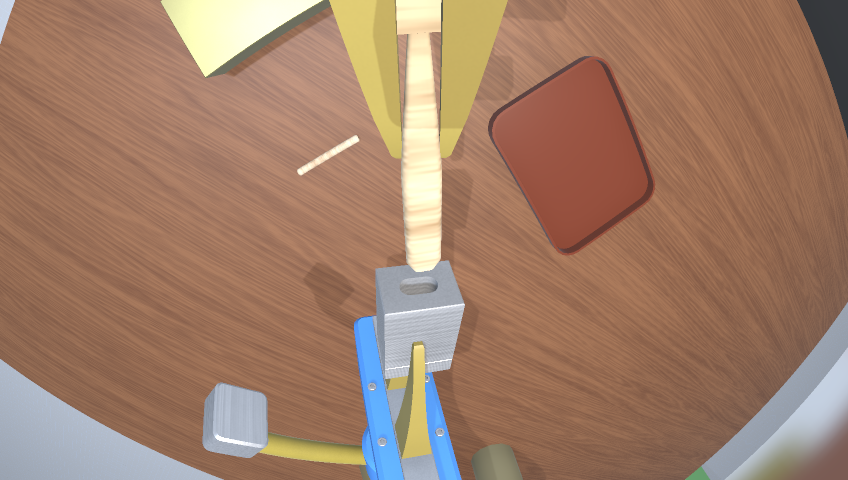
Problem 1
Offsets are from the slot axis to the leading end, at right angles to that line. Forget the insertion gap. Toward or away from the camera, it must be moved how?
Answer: Away from the camera
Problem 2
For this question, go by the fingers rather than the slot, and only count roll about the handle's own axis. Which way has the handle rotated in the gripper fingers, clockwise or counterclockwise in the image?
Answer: Counterclockwise
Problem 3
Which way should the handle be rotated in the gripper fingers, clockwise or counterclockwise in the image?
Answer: Clockwise
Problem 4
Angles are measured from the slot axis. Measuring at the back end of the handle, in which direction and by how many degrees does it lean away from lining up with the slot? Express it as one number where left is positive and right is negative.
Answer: +5°
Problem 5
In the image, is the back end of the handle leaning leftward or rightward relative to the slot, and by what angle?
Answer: Leftward, 5°
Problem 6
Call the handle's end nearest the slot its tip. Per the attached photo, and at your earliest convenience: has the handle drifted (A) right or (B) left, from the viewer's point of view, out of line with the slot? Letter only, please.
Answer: A
